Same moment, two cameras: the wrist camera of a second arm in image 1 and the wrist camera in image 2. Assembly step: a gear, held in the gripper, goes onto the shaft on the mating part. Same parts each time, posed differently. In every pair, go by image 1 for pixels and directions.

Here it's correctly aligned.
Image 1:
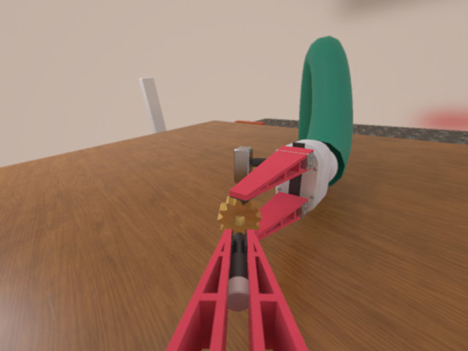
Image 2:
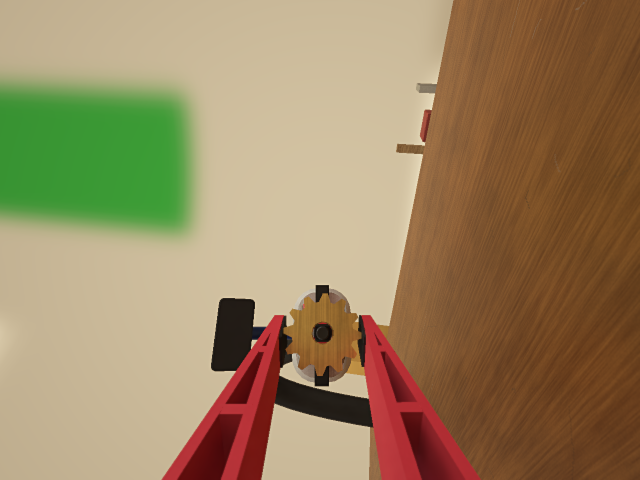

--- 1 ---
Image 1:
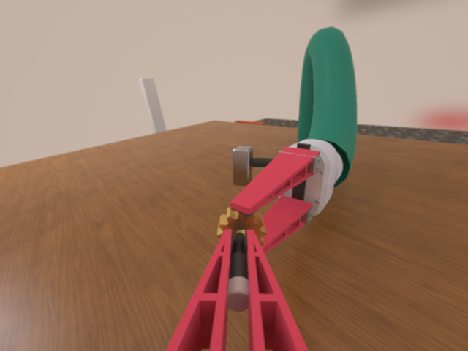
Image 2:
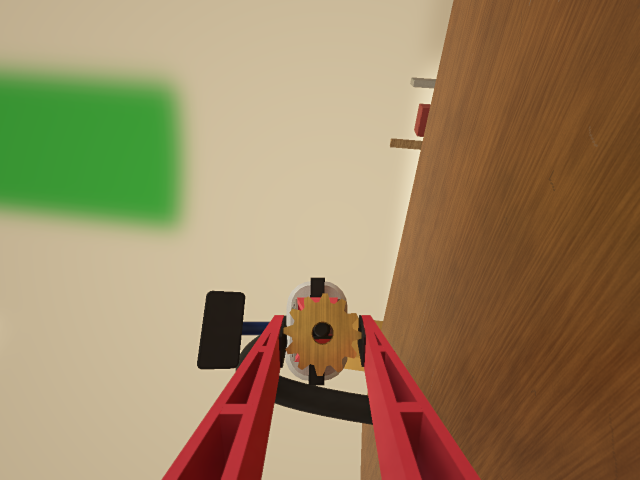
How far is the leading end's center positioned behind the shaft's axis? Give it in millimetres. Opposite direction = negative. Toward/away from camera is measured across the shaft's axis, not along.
0.8

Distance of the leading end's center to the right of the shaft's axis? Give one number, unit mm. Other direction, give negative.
1.7

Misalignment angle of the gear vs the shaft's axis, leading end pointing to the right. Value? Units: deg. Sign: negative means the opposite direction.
1

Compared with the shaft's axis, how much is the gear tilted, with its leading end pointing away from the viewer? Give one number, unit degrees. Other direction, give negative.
2
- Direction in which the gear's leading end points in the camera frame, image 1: [0.02, 0.33, -0.94]

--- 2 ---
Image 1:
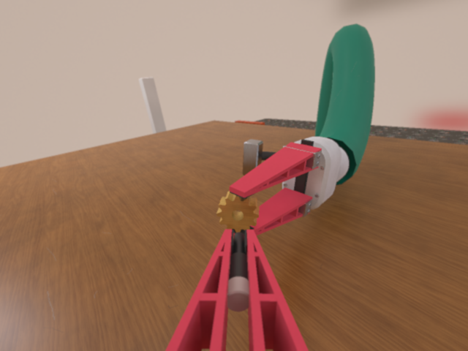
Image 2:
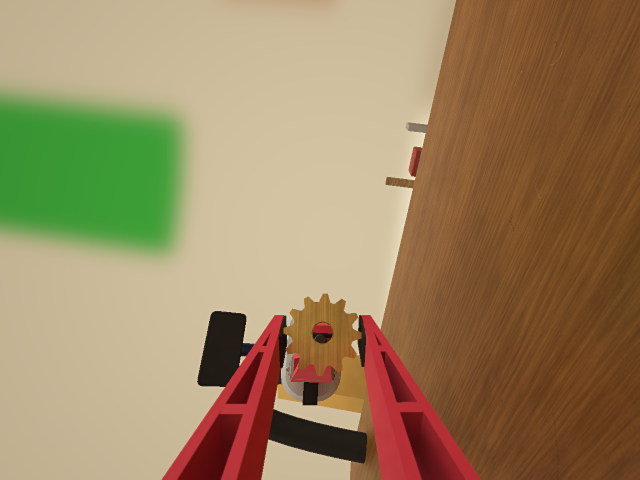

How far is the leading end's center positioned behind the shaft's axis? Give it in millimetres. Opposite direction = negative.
-0.5

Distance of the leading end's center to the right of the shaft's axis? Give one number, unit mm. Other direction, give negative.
-1.6

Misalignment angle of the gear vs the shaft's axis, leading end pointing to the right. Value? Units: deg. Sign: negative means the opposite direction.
-5

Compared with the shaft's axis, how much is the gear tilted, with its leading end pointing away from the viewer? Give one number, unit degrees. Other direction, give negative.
3
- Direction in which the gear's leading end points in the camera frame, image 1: [-0.09, 0.35, -0.93]
